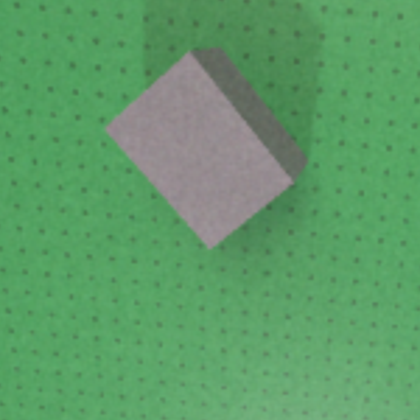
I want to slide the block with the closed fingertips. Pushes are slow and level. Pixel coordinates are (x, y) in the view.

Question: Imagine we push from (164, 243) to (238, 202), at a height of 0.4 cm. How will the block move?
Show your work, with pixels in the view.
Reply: In the view, it goes mostly right.
The center of mass is at (215, 145). Projected to the push's height, it's at (226, 138).
The push's line passes below the center of mass.
Pushing right, below the center of mass, turns it counterclockwise.
Answer: It slides, and turns counterclockwise by about 40° (seen from above).
